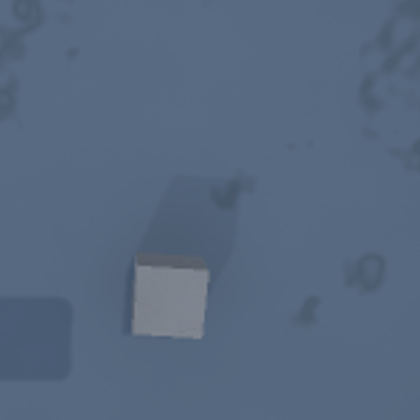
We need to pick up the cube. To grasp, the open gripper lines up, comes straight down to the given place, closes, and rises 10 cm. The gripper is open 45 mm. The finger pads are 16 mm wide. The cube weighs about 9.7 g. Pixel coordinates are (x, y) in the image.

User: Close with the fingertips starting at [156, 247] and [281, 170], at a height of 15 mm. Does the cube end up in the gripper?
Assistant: No.
